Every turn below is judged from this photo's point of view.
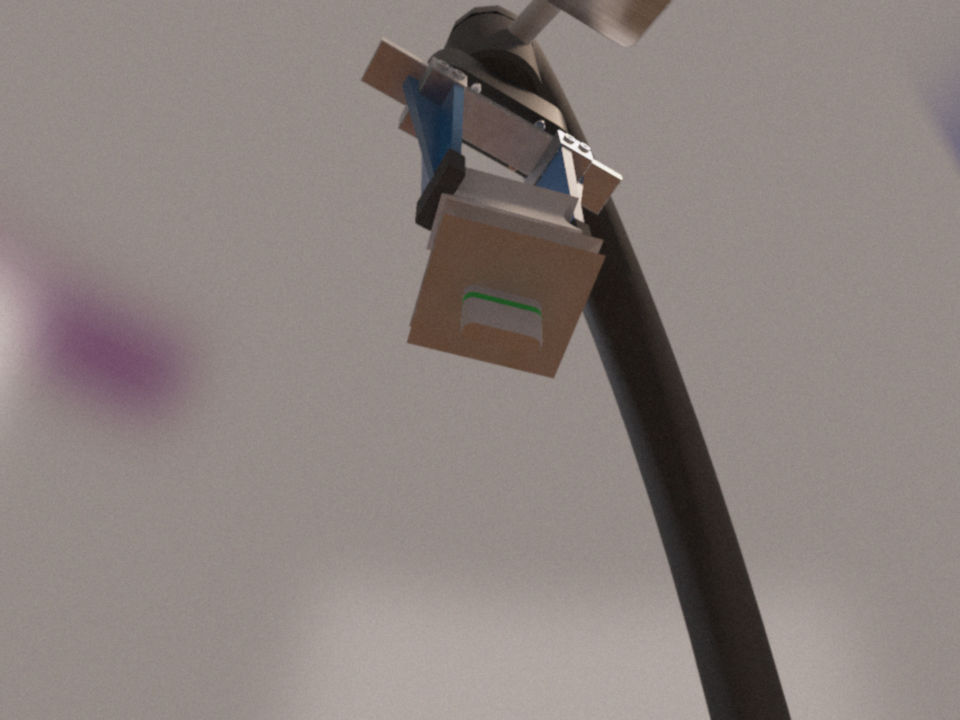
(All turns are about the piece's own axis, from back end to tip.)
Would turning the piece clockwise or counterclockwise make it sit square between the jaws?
clockwise

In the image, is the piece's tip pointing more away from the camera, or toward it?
toward

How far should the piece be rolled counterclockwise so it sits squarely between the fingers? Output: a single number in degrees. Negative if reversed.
-15.0
